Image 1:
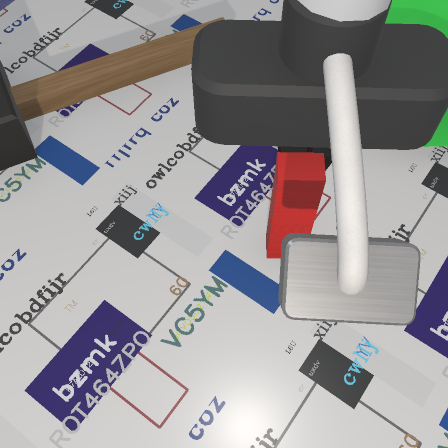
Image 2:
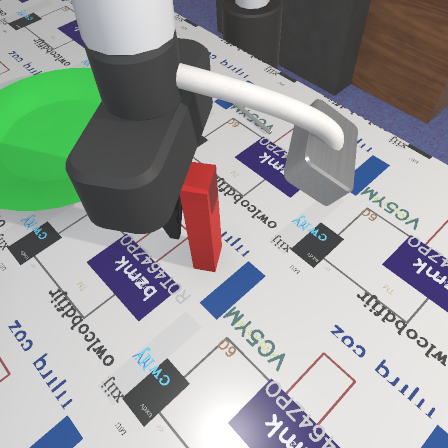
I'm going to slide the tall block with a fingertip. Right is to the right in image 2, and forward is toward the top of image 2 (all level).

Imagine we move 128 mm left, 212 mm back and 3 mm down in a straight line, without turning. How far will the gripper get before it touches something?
About 224 mm
